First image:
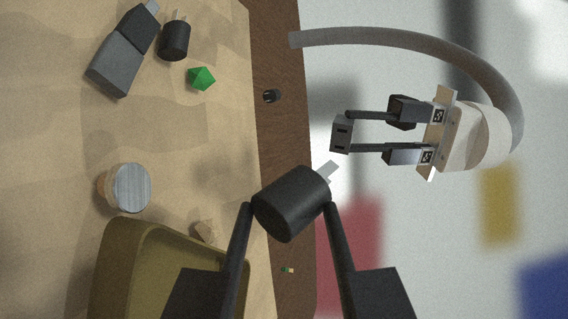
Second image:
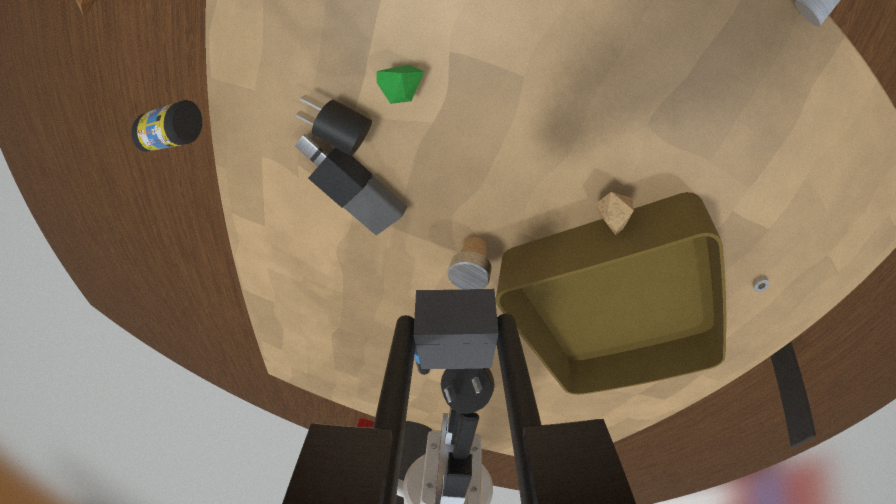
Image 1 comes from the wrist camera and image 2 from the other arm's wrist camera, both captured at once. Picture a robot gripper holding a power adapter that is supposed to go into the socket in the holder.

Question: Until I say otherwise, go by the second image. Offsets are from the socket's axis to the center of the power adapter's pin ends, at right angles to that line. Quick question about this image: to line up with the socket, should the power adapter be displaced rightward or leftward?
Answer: It should be displaced leftward.
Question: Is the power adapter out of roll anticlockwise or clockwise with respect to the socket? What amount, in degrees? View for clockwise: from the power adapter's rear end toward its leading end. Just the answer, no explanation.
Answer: clockwise, 16.6°
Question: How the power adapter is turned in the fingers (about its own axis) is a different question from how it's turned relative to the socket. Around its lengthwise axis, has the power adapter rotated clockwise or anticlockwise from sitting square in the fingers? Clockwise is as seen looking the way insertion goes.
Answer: clockwise
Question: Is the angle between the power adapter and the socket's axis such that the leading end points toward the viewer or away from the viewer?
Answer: toward
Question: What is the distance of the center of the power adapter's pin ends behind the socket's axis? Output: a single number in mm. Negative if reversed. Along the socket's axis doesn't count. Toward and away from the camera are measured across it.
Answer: -0.3
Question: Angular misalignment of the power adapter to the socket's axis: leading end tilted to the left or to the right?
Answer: left
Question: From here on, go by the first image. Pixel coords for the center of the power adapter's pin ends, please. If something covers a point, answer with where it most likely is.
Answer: (331, 171)
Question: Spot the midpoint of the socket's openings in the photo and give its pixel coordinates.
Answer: (340, 139)
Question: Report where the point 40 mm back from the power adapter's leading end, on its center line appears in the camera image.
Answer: (279, 212)
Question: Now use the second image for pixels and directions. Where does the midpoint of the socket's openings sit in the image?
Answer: (456, 348)
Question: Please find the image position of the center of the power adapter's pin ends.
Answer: (461, 390)
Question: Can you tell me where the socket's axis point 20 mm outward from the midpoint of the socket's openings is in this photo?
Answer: (456, 371)
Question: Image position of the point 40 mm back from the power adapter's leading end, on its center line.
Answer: (471, 383)
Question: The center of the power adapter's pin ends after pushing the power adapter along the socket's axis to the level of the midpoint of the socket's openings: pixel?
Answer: (462, 349)
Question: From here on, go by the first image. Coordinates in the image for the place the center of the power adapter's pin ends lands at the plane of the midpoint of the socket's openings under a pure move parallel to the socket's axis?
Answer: (340, 141)
